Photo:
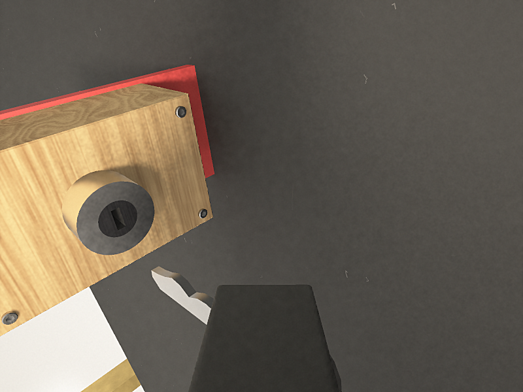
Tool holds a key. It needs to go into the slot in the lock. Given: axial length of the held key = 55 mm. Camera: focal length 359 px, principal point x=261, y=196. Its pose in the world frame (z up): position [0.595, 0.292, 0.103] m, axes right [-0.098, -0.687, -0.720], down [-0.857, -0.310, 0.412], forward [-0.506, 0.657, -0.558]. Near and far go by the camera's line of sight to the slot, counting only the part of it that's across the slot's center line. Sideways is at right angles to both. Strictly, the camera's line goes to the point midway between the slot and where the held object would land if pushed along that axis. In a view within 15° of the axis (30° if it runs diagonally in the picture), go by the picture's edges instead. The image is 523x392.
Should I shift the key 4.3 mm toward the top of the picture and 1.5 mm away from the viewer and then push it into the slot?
No. Tilt the key's tail end 4° toward the bottom of the picture and 3° toward the viewer, pivoting on its leading end. Roll it 7° anticlockwise, as seen from its tail end. Then make that move, and push it straight in.

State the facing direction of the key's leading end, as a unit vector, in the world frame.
[0.02, 1.00, 0.09]

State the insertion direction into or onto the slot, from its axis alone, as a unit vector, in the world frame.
[0.00, 1.00, 0.00]

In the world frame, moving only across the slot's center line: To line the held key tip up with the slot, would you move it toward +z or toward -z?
-z
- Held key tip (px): x=155, y=271
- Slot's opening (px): x=118, y=218
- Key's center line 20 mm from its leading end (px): x=205, y=307
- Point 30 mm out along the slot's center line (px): x=164, y=257
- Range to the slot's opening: 12.8 cm
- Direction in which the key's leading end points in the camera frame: [-0.75, -0.29, 0.59]
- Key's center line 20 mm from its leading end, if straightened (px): x=199, y=310
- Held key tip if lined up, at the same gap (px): x=170, y=261
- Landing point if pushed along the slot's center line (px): x=105, y=225
